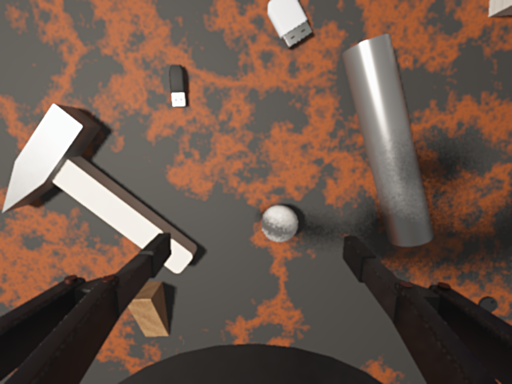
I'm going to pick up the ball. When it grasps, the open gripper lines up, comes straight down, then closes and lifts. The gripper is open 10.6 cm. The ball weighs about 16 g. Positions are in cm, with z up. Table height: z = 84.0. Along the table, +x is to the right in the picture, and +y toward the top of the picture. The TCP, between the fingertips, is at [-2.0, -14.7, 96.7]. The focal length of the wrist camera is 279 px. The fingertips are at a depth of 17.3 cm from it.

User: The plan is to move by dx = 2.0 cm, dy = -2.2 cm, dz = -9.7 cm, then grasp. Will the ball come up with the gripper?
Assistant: No

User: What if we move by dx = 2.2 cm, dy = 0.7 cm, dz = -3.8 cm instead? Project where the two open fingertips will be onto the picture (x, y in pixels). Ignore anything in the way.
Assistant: [215, 215] and [357, 218]

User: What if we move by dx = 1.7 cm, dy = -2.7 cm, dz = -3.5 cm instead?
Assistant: [210, 260] and [350, 262]

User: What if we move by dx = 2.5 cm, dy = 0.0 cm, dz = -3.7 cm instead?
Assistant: [219, 225] and [361, 228]

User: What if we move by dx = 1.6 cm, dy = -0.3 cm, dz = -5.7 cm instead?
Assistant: [213, 221] and [342, 223]
